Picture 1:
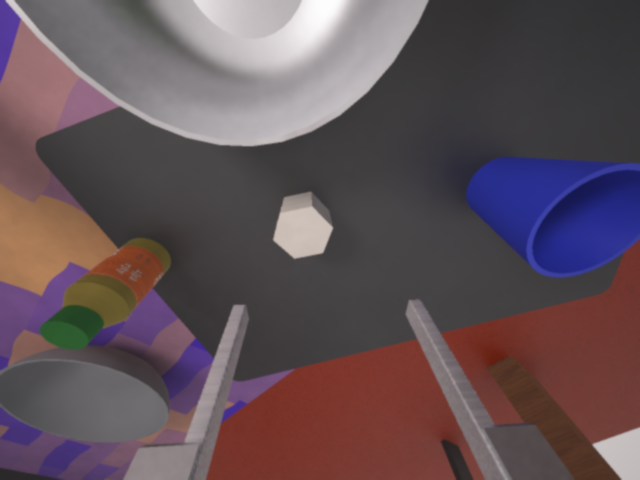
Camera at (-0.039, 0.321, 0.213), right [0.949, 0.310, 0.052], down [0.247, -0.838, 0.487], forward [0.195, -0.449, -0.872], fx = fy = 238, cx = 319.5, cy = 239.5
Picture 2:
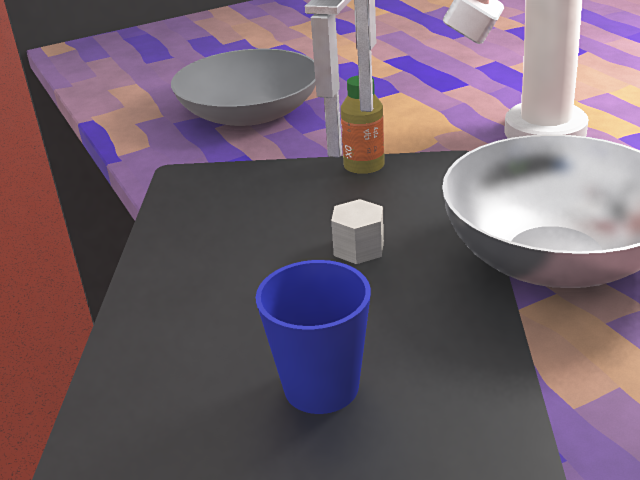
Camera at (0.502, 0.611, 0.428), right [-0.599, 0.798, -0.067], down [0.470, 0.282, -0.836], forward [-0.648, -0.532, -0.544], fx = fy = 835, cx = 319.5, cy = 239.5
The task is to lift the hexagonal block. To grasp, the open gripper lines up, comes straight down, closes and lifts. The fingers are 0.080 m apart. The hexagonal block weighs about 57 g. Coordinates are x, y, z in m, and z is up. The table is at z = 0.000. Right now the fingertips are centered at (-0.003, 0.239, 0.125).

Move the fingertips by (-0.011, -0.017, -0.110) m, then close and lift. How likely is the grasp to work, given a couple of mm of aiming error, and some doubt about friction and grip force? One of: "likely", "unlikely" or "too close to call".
too close to call

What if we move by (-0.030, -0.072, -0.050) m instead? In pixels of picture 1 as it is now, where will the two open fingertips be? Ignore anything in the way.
(207, 320) and (308, 316)

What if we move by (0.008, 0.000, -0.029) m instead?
(272, 277) and (401, 274)

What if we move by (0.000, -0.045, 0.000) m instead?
(234, 365) and (370, 359)

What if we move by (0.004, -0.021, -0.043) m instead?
(261, 286) and (374, 283)

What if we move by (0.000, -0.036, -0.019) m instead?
(244, 328) and (369, 324)

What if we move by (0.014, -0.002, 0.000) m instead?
(275, 318) and (427, 313)

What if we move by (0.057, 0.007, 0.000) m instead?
(358, 321) and (503, 316)

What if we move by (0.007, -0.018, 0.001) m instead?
(255, 338) and (402, 333)
